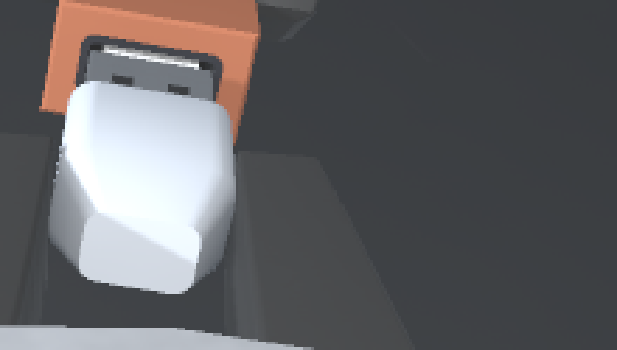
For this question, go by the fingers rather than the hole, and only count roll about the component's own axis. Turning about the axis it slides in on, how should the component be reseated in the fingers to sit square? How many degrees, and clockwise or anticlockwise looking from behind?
6 degrees anticlockwise
